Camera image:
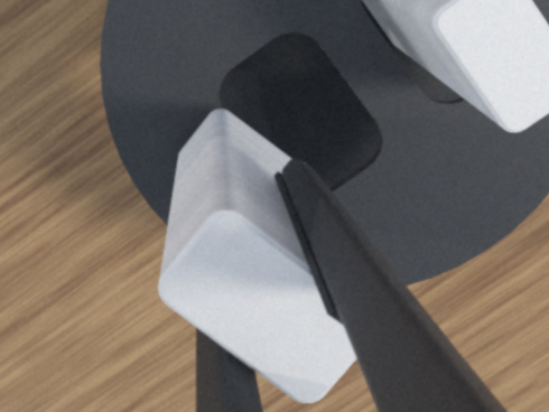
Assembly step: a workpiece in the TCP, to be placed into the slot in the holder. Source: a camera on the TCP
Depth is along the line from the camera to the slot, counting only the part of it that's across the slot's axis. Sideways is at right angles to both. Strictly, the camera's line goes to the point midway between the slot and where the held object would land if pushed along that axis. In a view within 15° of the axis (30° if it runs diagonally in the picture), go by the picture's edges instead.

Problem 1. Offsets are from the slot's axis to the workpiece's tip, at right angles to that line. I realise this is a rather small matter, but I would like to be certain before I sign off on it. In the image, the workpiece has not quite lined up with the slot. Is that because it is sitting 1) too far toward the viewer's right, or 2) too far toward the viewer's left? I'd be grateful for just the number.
2

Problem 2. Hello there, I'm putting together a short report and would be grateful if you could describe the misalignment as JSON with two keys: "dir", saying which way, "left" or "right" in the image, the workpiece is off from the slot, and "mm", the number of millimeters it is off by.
{"dir": "left", "mm": 12.5}

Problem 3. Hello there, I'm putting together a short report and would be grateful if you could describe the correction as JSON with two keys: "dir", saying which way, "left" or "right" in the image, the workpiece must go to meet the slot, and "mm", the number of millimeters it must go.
{"dir": "right", "mm": 12.5}

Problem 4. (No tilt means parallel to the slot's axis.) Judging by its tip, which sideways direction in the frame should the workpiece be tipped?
Left

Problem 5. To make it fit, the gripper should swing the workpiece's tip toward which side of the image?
Left

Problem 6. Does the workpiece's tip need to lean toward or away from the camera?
It needs to lean toward the camera.

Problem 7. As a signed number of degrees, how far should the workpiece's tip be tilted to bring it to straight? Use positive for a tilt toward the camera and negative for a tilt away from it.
+7°

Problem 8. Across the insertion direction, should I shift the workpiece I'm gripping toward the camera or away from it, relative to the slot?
I should shift it toward the camera.

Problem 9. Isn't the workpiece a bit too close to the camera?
No

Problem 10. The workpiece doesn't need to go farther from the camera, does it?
No, it doesn't.

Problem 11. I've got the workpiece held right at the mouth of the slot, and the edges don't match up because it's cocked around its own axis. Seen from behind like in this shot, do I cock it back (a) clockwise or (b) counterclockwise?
a
